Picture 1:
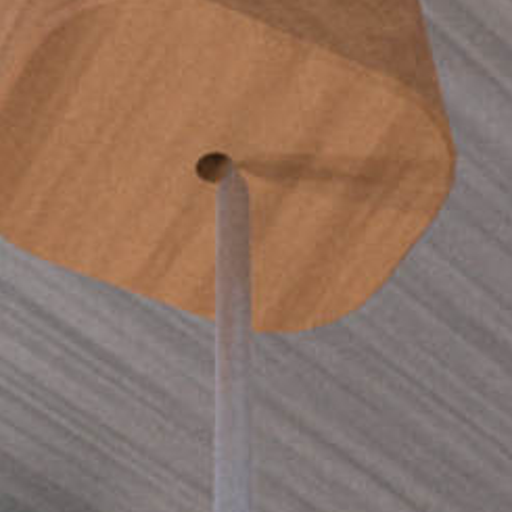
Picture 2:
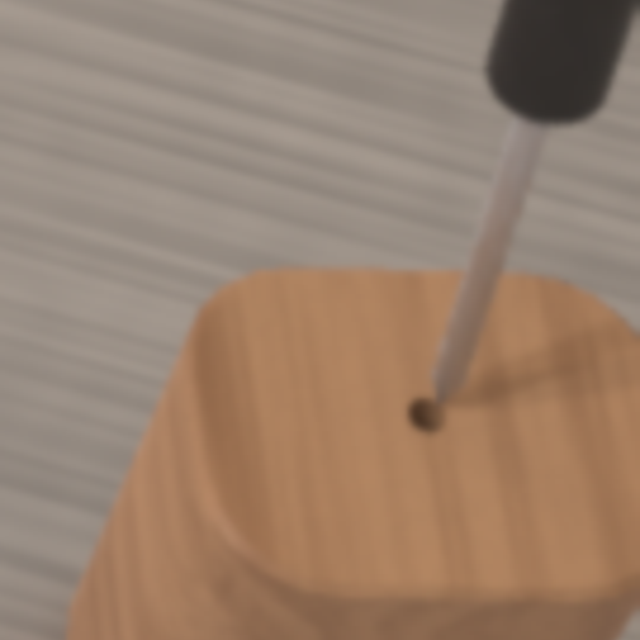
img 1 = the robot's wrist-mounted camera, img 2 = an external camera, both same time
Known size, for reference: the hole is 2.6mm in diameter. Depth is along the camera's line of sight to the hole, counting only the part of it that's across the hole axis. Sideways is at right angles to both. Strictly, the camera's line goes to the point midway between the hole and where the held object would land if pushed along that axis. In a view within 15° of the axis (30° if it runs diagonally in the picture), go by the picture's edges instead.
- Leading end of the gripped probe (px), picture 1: [233, 165]
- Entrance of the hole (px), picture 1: [214, 167]
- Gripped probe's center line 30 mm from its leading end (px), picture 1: [234, 462]
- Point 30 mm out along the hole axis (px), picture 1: [242, 489]
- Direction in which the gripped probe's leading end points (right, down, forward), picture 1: [-0.01, -0.61, 0.79]
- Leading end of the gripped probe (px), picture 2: [440, 403]
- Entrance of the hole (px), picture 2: [426, 415]
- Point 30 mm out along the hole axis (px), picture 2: [549, 180]
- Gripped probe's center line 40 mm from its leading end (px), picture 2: [551, 63]
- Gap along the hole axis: 0.2 mm
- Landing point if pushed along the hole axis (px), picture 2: [439, 404]
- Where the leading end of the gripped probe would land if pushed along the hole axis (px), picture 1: [233, 164]

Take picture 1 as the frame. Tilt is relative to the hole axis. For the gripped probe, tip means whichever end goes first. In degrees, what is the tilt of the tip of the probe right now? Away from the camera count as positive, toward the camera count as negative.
+4°

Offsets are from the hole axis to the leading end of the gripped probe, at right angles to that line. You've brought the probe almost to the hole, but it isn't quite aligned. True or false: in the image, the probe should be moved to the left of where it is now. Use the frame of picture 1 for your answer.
True

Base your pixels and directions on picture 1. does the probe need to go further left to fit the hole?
yes

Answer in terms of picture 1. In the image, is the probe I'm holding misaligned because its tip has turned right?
Yes

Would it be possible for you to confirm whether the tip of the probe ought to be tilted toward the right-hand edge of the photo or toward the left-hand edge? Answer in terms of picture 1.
It ought to be tilted toward the left-hand edge.
